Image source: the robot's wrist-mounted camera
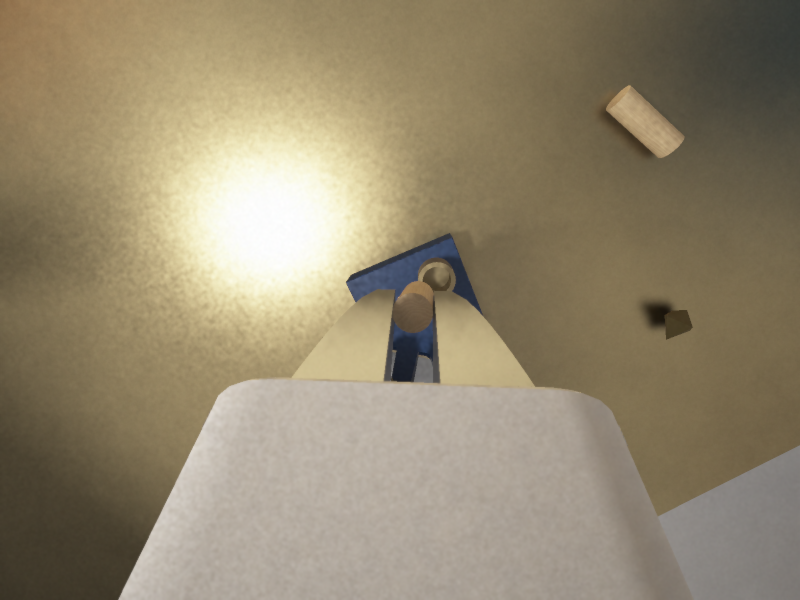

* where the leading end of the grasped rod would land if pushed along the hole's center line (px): (418, 278)
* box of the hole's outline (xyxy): [422, 266, 451, 294]
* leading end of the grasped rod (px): (418, 296)
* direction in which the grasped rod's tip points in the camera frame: [0.10, -0.15, 0.98]
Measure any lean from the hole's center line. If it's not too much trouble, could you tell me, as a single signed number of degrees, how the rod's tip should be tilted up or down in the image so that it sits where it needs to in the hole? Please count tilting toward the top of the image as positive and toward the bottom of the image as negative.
+9°
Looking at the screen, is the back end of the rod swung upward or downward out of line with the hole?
upward
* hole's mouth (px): (436, 280)
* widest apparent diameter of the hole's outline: 28 px
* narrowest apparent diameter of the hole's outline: 27 px
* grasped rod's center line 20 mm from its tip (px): (415, 304)
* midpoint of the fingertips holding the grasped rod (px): (414, 296)
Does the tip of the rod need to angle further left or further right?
Further left
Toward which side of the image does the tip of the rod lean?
Right
